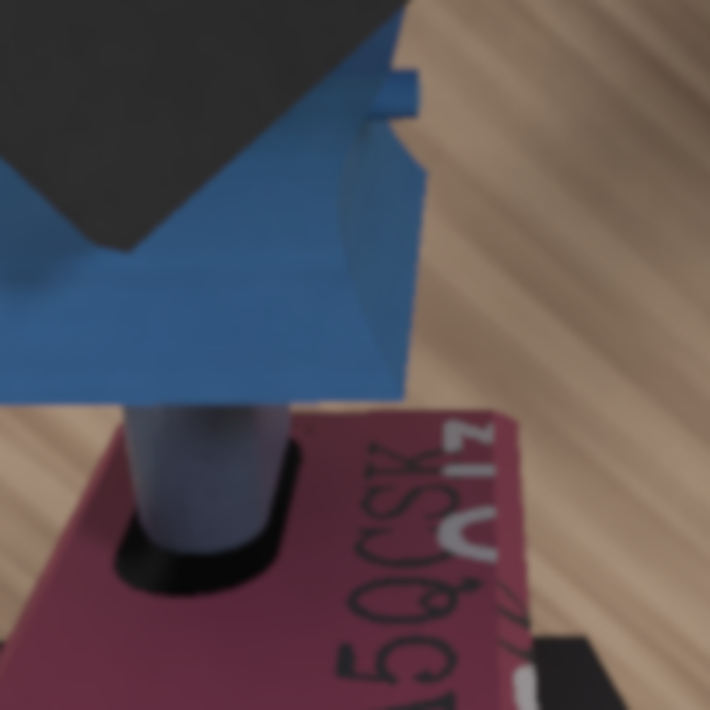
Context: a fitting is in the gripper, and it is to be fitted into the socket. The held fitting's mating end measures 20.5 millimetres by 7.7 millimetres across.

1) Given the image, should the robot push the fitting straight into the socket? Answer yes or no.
Yes. It's lined up and straight, so push it straight in.
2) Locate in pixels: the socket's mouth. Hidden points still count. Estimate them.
(214, 502)
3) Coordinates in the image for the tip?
(222, 475)
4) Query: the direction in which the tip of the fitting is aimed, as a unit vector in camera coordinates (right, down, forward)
[0.01, 0.83, 0.56]
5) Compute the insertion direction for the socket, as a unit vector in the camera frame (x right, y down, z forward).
[0.01, 0.83, 0.55]
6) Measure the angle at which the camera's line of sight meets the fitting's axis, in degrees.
62°
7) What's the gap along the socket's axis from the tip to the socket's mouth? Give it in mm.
2.1 mm
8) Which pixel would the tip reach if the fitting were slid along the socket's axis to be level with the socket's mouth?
(226, 503)
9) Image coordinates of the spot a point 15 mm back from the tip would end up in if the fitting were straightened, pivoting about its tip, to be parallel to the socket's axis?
(193, 253)
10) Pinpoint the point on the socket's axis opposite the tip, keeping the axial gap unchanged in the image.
(210, 475)
